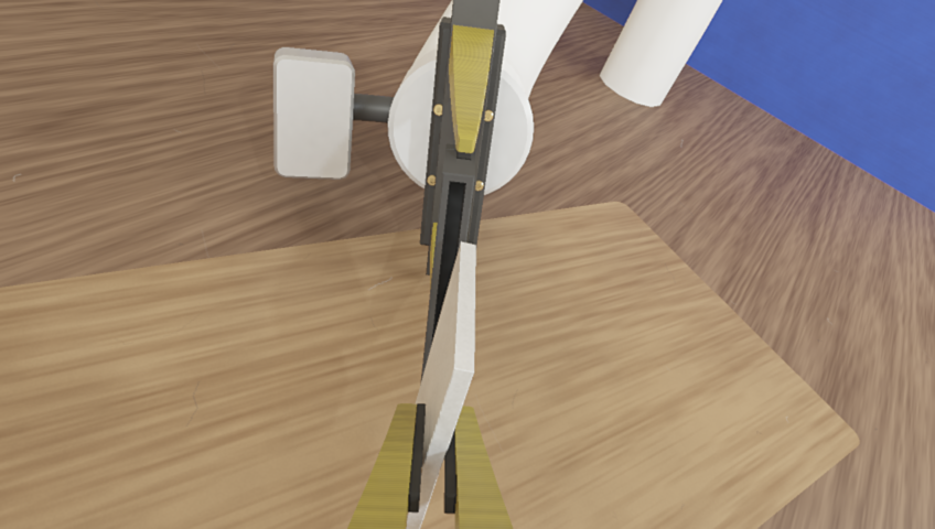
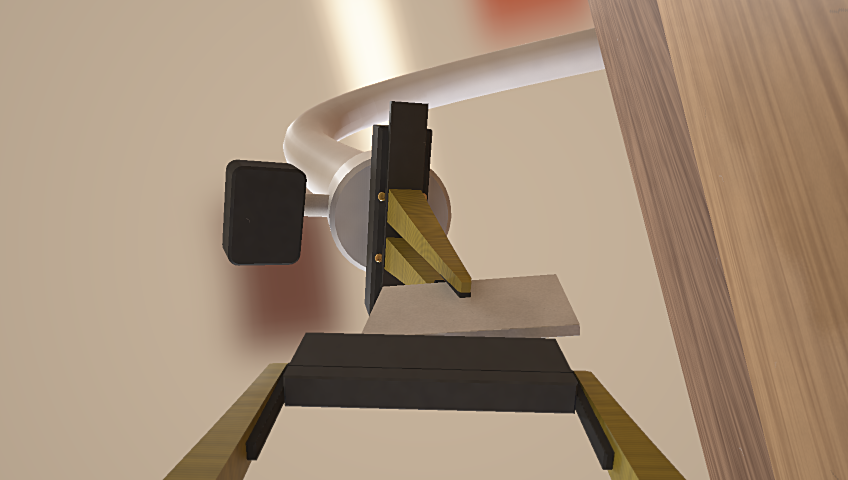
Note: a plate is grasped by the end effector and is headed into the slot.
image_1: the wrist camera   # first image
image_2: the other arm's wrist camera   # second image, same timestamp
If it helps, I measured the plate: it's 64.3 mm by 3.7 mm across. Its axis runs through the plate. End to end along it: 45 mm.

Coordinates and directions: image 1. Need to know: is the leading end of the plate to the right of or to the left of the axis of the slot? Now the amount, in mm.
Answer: 0 mm

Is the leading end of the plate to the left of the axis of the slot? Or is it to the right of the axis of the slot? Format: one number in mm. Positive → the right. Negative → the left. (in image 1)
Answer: 0

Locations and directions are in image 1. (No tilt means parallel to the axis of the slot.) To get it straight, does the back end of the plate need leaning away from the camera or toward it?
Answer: Toward the camera

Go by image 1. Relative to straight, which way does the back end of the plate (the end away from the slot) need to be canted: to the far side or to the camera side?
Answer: Camera side

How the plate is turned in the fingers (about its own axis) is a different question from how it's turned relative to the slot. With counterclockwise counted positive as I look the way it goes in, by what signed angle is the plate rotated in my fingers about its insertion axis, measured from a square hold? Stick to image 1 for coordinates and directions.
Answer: -10°

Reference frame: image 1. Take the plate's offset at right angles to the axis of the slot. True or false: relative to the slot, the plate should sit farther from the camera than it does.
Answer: False

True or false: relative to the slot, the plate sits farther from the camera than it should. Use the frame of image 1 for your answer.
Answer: True

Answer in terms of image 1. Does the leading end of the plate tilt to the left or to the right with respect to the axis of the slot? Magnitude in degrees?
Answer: 0°

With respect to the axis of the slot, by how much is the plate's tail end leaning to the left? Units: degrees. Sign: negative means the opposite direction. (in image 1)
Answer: 0

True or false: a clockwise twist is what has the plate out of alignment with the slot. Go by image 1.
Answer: True

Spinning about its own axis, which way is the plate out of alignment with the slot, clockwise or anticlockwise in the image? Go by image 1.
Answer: It's out clockwise.
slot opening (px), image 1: (444, 292)
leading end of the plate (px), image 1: (439, 341)
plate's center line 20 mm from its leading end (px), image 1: (434, 394)
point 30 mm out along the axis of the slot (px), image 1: (439, 359)
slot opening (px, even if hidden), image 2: (430, 348)
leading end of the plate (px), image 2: (467, 337)
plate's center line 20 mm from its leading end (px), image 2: (468, 310)
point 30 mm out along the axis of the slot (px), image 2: (430, 307)
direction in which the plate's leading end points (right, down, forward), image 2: [-0.08, 0.26, -0.96]
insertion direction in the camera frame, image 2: [-0.01, 0.26, -0.97]
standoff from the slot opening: 8 mm
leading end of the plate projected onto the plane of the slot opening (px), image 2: (469, 349)
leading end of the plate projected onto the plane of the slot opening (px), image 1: (441, 325)

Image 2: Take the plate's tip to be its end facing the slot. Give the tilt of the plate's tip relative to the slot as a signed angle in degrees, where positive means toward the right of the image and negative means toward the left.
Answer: -4°

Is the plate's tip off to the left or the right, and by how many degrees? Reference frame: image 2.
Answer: The left, 4°
